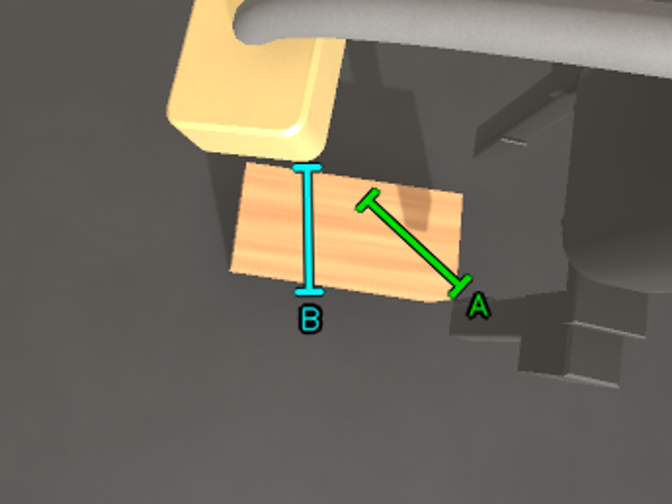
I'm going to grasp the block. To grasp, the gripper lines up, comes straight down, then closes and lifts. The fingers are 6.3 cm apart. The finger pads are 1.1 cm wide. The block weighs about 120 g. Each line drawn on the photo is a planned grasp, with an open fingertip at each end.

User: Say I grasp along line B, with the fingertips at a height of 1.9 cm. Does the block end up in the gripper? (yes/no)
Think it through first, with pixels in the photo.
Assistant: Open fingertips: [309, 291] and [307, 167]
Way in: clear.
The fingers overlap it by 2.1 cm from their tips.
Width at the pads: 5.1 cm
Once gripped, the pads press on it about 10° from head-on.
Weight: about 120 g
Center of mass: [341, 234], 1.6 cm horizontally from the middle of where it's gripped
The pads can hold that.
Answer: yes
